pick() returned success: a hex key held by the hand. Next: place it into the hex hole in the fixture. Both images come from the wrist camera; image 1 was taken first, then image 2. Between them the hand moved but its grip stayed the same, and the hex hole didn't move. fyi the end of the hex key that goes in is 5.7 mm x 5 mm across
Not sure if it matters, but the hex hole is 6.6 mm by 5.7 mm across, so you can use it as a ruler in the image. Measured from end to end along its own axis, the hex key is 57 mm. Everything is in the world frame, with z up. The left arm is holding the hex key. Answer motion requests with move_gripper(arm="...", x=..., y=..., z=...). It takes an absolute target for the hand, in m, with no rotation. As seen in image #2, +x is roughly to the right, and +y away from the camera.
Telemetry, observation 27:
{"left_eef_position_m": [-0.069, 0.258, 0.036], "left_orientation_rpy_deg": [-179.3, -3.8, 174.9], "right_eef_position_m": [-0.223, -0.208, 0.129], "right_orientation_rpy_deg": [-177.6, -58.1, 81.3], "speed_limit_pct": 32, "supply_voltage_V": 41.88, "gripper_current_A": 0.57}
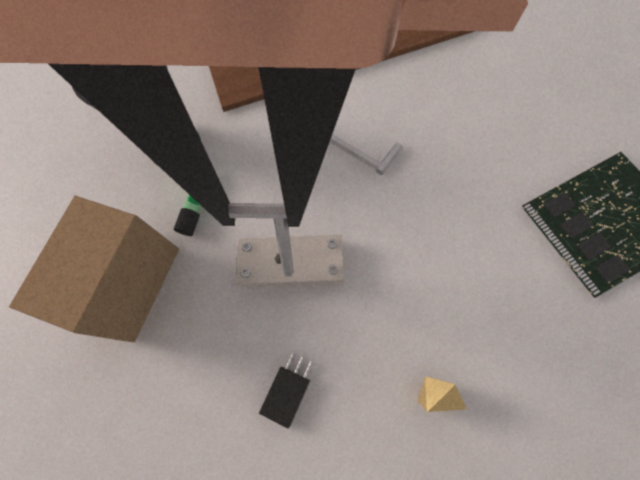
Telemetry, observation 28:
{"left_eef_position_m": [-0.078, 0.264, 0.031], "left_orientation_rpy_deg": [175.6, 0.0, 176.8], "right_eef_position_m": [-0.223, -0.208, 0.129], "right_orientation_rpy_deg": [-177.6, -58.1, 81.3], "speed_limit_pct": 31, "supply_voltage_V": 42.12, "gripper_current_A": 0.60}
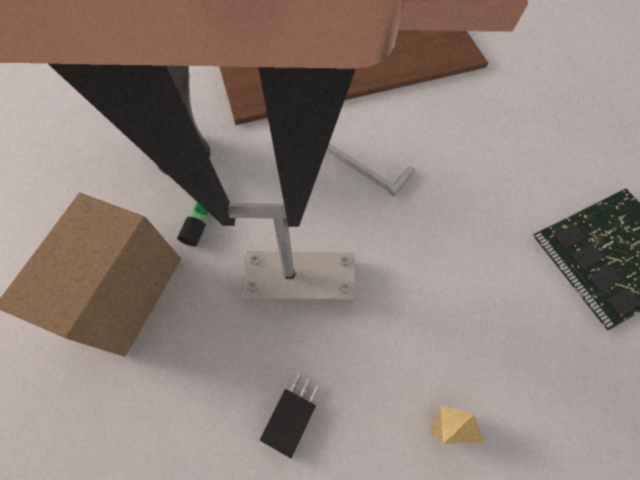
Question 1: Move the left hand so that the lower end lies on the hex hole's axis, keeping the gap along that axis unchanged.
move_gripper(arm="left", x=-0.077, y=0.264, z=0.031)
